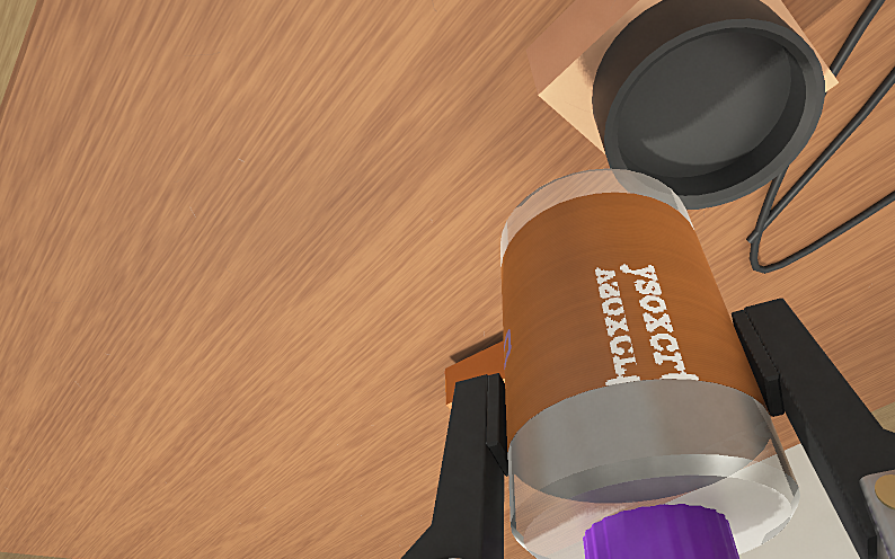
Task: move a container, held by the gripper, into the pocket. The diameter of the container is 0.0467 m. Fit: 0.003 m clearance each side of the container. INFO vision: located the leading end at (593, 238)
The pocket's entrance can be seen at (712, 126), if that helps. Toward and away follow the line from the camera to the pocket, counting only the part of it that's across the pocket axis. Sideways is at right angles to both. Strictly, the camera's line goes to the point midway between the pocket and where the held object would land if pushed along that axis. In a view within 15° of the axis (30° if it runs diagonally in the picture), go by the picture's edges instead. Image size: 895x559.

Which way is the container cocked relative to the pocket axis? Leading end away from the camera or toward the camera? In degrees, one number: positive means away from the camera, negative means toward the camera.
-1
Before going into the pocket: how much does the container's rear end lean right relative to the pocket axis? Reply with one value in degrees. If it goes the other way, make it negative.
-1
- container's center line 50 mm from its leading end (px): (632, 424)
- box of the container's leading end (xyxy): [508, 170, 678, 294]
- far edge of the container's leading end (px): (620, 287)
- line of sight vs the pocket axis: 38 deg
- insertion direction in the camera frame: [-0.05, -0.66, 0.75]
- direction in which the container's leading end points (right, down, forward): [-0.04, -0.68, 0.73]
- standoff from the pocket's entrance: 31.9 mm
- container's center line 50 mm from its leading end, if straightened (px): (636, 420)
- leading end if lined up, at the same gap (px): (754, 196)
